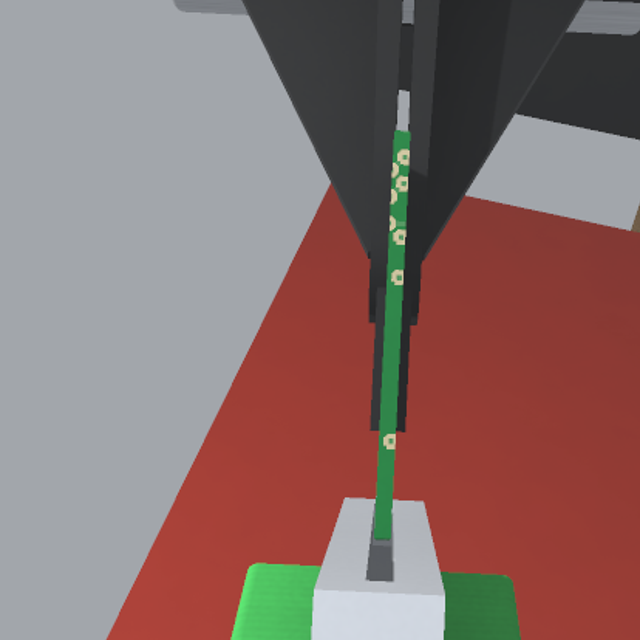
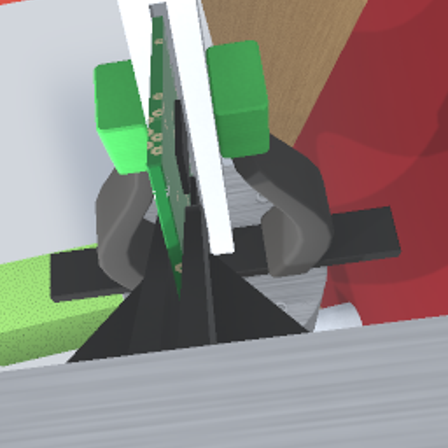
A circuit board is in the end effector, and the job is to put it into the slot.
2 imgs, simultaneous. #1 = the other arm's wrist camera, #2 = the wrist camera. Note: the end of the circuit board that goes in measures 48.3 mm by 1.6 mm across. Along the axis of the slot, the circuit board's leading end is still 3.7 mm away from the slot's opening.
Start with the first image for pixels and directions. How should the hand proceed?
It's lined up and straight, so slide it straight in.
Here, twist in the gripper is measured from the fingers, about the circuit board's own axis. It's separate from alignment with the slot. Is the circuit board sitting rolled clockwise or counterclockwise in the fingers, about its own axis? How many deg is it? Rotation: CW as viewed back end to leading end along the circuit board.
0°
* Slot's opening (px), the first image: [382, 534]
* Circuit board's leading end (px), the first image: [384, 503]
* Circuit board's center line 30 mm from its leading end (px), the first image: [396, 255]
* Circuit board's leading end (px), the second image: [183, 149]
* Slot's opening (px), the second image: [183, 137]
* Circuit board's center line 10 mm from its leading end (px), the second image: [185, 182]
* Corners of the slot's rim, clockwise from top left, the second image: [148, 4], [166, 1], [209, 239], [196, 240]
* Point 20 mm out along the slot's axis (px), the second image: [186, 206]
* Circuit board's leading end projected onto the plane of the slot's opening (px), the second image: [183, 137]
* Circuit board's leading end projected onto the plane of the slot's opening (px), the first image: [382, 534]
